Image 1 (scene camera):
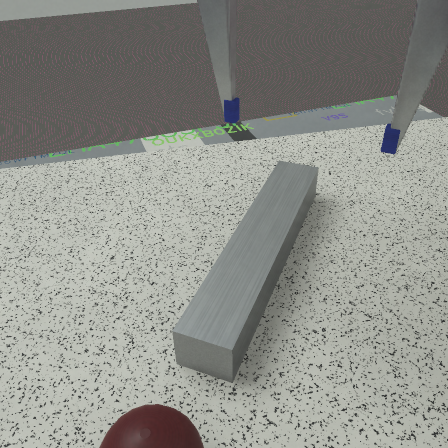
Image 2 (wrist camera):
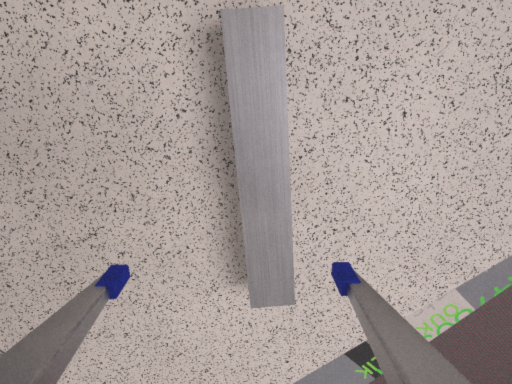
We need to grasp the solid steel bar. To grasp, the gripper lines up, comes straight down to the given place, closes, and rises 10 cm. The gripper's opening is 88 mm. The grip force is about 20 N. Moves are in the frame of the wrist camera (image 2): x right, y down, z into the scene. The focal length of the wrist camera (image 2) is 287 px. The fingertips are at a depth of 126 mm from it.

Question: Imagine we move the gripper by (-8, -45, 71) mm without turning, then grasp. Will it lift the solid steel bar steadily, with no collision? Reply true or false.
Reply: true

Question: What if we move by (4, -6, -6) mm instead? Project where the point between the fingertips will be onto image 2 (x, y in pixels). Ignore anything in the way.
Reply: (239, 259)

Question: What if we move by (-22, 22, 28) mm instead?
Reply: (194, 297)

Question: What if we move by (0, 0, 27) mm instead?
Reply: (235, 255)

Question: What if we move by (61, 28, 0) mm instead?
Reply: (370, 334)
